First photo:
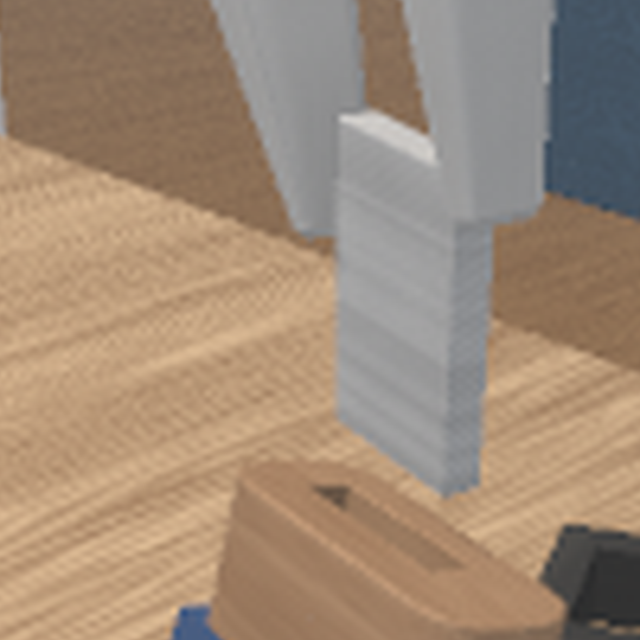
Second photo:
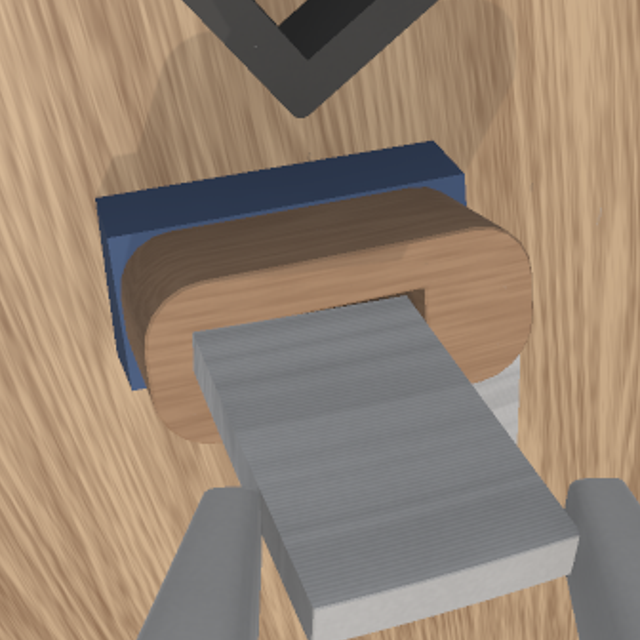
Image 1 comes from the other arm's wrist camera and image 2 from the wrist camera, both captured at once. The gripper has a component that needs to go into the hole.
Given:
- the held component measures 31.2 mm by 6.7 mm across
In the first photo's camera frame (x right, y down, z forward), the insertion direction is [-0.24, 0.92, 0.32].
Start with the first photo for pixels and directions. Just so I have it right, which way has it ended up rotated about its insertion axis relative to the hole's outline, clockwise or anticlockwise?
Clockwise
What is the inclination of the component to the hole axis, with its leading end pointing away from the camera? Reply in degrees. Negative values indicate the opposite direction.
10
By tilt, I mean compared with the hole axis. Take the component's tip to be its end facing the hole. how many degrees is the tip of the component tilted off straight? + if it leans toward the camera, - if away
-10°
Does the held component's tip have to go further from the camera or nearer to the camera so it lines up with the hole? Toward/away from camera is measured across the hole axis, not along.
Nearer
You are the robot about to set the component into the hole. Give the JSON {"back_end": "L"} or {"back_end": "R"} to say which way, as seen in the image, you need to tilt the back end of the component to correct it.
{"back_end": "R"}
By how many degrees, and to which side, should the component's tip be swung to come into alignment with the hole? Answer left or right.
10 degrees, left
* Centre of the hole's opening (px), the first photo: x=388, y=525
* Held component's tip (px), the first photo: x=404, y=452
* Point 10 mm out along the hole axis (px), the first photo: x=402, y=464
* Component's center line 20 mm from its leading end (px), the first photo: x=408, y=334
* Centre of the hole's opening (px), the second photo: x=327, y=334
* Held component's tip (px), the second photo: x=301, y=332
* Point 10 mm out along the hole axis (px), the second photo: x=349, y=359
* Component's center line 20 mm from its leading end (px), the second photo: x=352, y=422
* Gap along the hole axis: 9.4 mm
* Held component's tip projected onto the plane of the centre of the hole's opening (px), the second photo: x=282, y=309
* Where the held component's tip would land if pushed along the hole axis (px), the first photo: x=391, y=507
